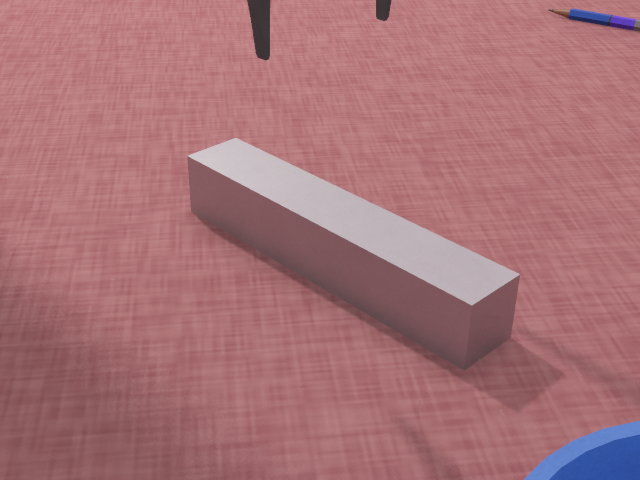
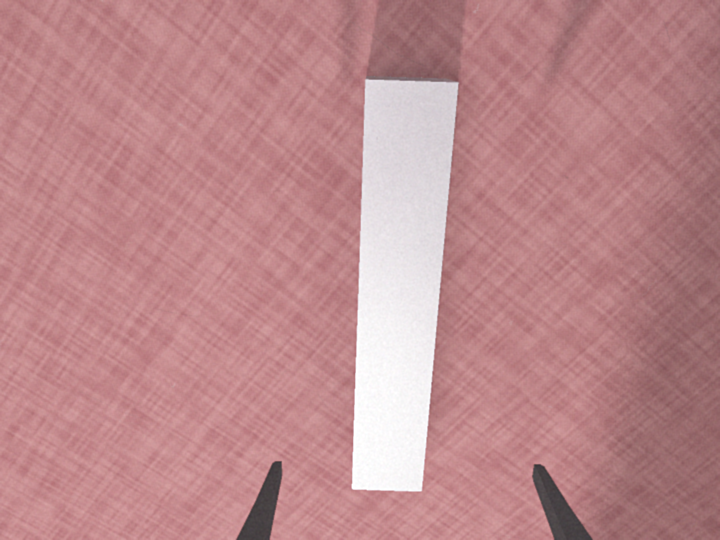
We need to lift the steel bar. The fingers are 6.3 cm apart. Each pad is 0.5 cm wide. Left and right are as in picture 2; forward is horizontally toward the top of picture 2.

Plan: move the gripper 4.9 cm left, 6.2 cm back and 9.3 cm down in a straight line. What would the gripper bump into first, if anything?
The steel bar
